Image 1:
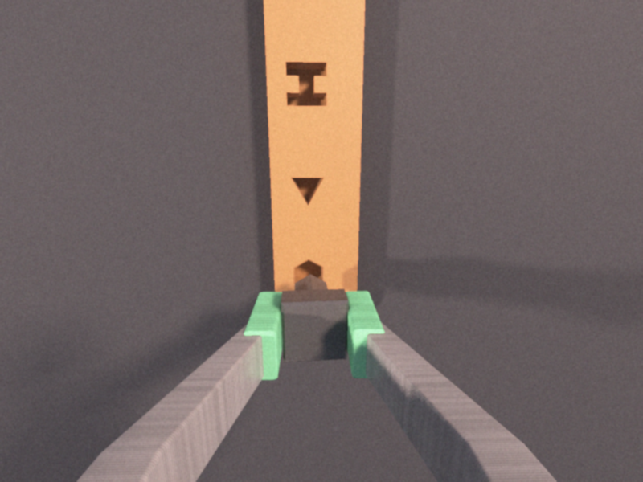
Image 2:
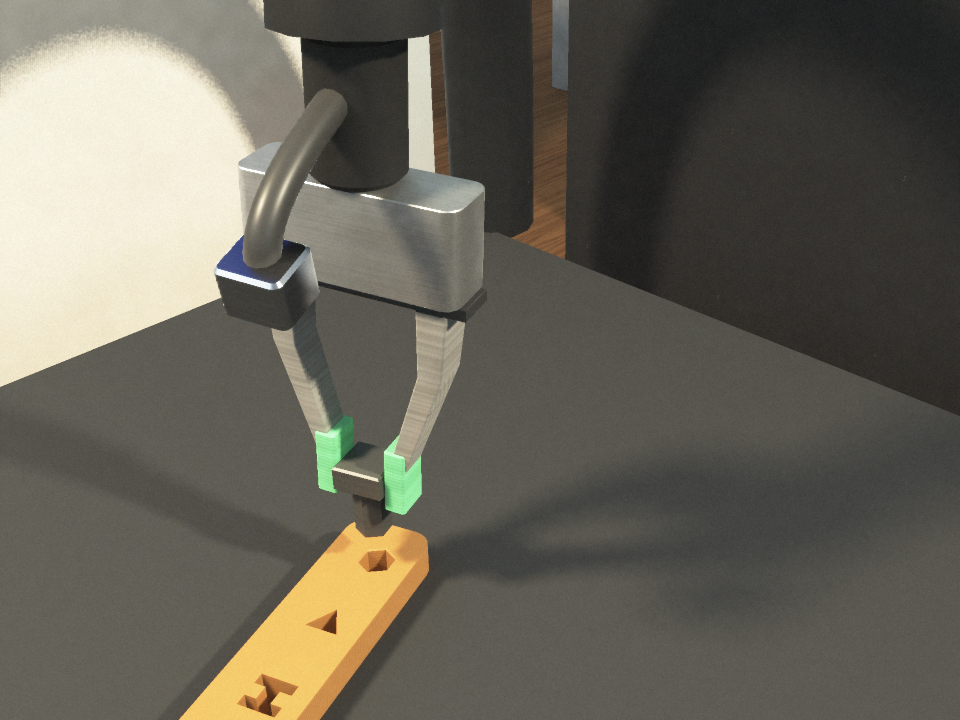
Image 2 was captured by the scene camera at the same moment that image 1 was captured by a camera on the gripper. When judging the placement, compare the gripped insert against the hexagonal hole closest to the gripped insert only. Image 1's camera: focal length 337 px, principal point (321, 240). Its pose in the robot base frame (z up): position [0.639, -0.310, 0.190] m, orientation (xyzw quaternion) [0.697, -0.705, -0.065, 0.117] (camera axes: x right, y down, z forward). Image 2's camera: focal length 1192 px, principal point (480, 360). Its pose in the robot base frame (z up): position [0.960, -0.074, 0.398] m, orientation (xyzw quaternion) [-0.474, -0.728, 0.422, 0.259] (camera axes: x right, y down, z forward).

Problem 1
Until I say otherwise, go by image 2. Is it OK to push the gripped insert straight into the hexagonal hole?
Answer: Yes. It's lined up and straight, so slide it straight in.
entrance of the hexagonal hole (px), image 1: (308, 276)
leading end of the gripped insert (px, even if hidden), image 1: (310, 290)
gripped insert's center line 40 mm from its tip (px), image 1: (315, 332)
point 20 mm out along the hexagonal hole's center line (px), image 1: (310, 290)
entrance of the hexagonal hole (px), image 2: (376, 559)
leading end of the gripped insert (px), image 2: (374, 528)
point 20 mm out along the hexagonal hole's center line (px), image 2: (374, 527)
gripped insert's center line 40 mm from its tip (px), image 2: (368, 460)
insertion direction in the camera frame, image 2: [0.02, 0.86, 0.51]
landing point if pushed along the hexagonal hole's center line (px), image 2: (376, 559)
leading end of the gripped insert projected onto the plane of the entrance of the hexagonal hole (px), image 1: (308, 276)
